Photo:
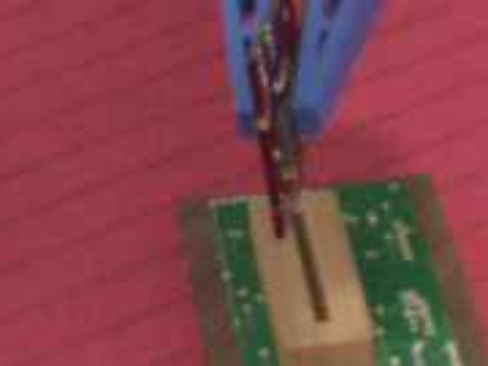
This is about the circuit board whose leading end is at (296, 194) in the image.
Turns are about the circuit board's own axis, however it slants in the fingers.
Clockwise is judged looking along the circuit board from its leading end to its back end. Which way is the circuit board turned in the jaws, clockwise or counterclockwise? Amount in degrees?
0°
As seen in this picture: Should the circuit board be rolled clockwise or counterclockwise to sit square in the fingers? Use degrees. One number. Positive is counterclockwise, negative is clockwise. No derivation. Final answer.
0
